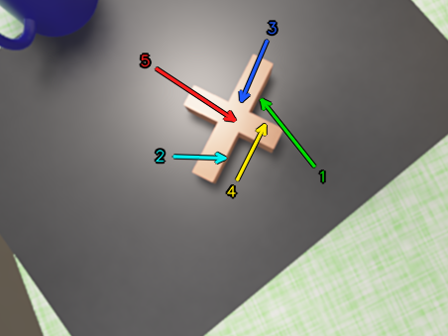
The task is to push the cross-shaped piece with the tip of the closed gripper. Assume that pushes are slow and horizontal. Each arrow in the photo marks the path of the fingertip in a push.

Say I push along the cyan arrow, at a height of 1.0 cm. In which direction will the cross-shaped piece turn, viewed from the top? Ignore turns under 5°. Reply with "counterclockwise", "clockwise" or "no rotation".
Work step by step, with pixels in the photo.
The push goes from (174, 156) to (224, 158).
In the photo, it goes mostly right.
The center of mass is at (233, 120).
The push's line passes below the center of mass.
Pushing right, below the center of mass, turns it counterclockwise.
Answer: counterclockwise
